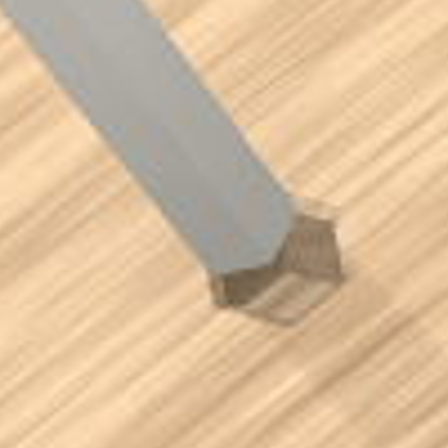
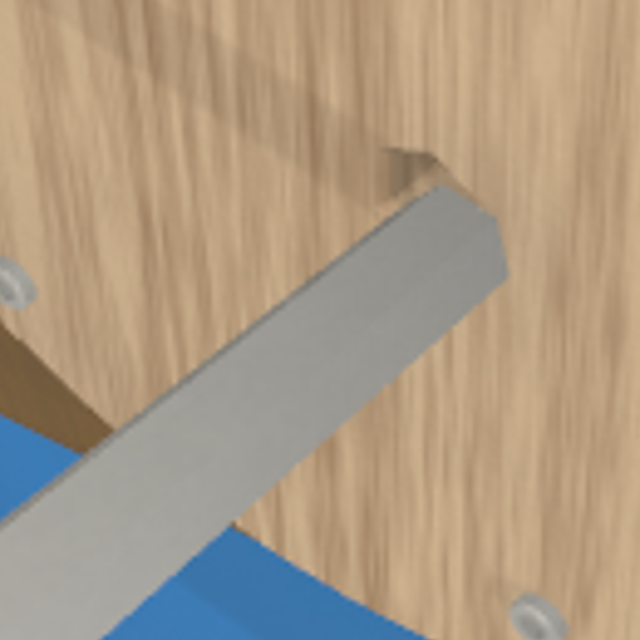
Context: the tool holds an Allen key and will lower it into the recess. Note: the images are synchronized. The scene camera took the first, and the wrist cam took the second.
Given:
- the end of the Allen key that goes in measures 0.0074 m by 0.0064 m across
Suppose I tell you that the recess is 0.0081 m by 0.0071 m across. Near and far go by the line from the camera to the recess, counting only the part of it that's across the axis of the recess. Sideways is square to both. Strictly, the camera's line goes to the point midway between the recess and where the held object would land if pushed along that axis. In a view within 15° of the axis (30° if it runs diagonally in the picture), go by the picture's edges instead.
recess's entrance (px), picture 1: [278, 256]
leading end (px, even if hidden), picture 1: [241, 225]
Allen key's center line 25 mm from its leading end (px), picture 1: [89, 26]
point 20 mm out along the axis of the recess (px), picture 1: [229, 79]
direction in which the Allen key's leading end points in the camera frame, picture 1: [0.23, 0.43, 0.87]
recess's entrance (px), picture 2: [431, 211]
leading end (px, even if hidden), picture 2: [460, 237]
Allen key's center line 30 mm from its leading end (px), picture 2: [66, 565]
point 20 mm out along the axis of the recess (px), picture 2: [159, 438]
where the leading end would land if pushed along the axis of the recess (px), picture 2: [469, 229]
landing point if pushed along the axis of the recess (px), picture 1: [243, 231]

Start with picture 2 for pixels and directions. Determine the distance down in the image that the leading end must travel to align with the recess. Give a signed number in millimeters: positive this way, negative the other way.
-2.2

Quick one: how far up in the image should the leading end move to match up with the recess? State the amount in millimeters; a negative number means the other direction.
2.2

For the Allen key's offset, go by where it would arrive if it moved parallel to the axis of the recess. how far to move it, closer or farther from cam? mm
farther, 1.7 mm

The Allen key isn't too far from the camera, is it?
No, it isn't.

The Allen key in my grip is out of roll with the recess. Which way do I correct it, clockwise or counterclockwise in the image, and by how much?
Clockwise, by 22.1°.

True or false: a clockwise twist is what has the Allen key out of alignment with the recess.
False

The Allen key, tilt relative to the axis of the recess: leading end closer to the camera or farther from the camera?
farther

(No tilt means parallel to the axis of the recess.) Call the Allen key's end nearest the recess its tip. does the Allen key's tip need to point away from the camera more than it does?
no
